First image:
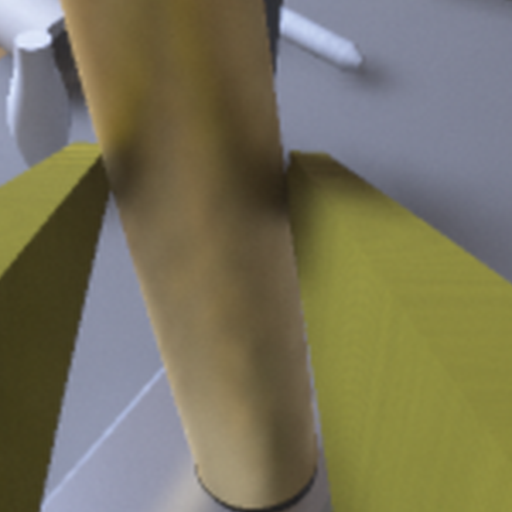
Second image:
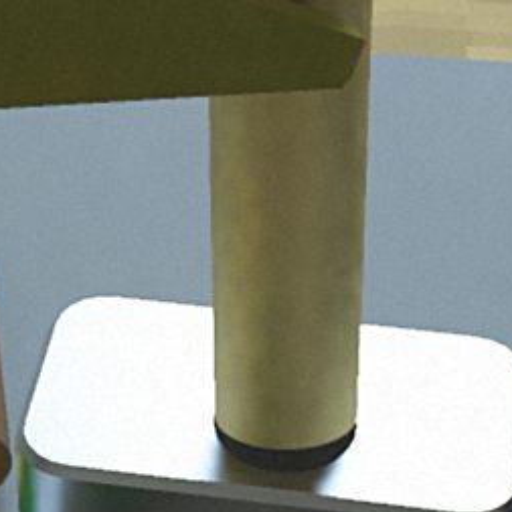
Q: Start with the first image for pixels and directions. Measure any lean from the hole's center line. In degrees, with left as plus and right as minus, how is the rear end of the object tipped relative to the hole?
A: +11°
